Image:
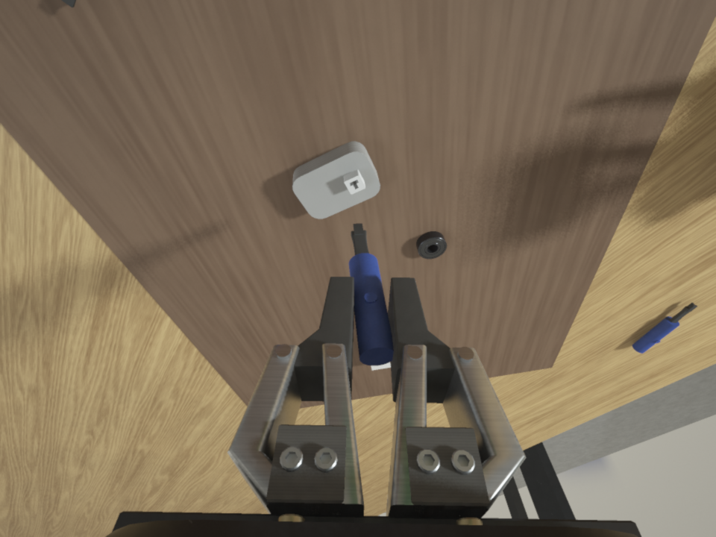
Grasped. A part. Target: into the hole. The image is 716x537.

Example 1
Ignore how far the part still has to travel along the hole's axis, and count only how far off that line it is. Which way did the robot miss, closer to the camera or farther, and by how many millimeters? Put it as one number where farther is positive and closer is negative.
+4.2 mm
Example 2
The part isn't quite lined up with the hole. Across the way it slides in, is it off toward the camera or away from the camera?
away
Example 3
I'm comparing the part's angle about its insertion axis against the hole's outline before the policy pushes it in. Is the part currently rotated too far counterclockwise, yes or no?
No.
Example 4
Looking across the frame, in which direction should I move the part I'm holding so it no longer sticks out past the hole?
To the right.
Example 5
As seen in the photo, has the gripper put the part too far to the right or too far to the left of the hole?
It has put it too far to the left.
